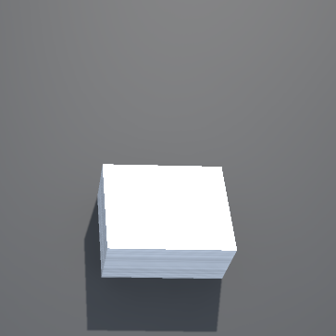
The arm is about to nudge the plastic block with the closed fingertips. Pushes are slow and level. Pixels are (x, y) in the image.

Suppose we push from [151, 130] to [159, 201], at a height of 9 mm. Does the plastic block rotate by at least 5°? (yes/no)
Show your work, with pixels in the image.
In the image, it goes mostly down.
The center of mass is at [162, 221]. Projected to the push's height, it's at [160, 225].
The push's line passes through the center of mass.
Pushing down, through the center of mass, slides it with almost no turn.
Answer: no
